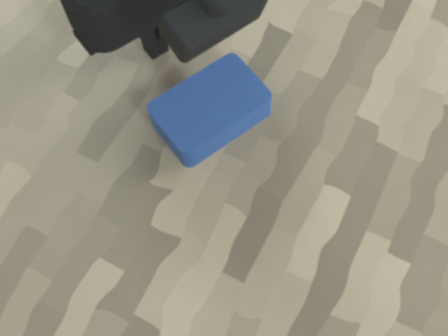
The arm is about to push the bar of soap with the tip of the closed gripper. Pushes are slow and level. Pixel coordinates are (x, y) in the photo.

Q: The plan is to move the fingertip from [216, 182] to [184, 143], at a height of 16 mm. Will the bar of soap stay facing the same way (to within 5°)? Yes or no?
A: No
